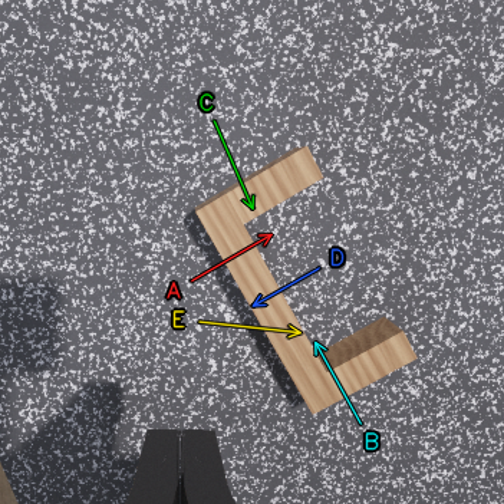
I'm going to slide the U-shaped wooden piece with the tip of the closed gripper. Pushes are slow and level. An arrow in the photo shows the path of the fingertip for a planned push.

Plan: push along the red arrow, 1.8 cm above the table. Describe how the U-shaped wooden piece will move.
It slides, and turns clockwise by about 25° (seen from above).
